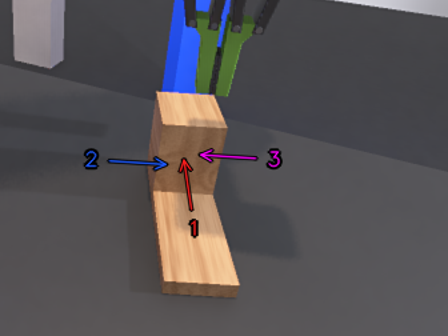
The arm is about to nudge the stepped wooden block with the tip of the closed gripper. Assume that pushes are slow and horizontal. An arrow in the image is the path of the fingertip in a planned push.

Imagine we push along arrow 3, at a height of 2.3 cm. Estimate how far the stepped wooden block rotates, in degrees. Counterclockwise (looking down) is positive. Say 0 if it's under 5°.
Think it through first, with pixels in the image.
The push goes from [255, 158] to [200, 154].
In the image, it goes mostly left.
The center of mass is at [184, 164].
The push's line passes above the center of mass.
Pushing left, above the center of mass, turns it counterclockwise.
Answer: 16
